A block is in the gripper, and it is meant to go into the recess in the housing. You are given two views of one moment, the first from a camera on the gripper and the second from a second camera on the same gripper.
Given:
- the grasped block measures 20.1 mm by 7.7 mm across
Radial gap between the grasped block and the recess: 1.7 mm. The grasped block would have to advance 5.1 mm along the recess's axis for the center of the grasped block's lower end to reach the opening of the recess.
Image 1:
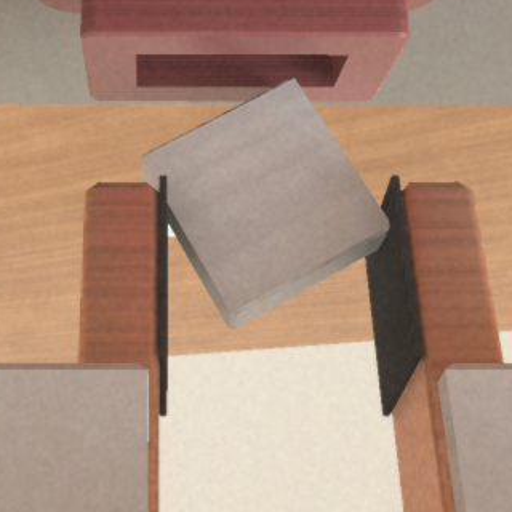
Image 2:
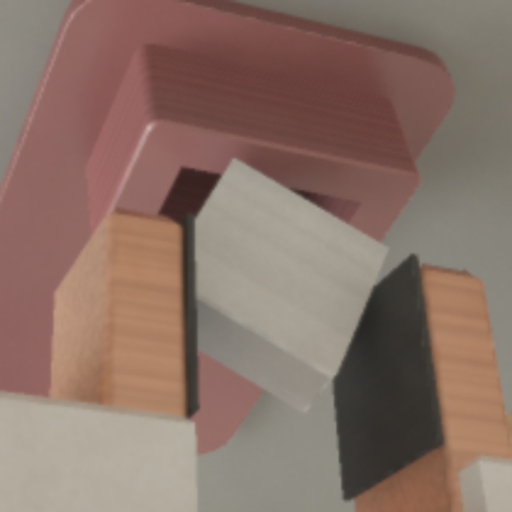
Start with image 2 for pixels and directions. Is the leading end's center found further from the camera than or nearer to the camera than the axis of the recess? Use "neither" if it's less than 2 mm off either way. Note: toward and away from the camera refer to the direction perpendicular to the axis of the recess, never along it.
nearer

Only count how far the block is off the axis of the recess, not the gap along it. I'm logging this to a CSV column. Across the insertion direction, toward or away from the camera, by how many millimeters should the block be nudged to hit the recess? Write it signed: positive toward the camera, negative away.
-3.1

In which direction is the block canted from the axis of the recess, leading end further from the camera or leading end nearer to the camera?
further

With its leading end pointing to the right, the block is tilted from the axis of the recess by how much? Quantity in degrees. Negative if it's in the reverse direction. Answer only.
27.4

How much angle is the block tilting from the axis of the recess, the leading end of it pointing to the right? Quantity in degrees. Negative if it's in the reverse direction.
27.4

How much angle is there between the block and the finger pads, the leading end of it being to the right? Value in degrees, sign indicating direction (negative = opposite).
28.6
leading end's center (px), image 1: [216, 127]
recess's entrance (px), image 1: [238, 71]
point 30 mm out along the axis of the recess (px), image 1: [244, 339]
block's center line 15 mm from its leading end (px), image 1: [283, 235]
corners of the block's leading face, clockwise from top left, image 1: [139, 154], [292, 75], [287, 102], [142, 178]
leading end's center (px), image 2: [298, 221]
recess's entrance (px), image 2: [255, 216]
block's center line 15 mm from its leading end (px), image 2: [253, 308]
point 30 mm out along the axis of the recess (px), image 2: [301, 427]
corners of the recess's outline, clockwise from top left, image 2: [181, 166], [362, 202], [323, 262], [149, 230]
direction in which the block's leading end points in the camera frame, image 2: [0.41, -0.57, 0.71]
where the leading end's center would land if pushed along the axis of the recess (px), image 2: [290, 190]
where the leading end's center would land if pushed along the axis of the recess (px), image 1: [215, 86]

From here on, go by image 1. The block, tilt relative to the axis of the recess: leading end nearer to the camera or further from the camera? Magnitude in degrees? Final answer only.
4.8° further
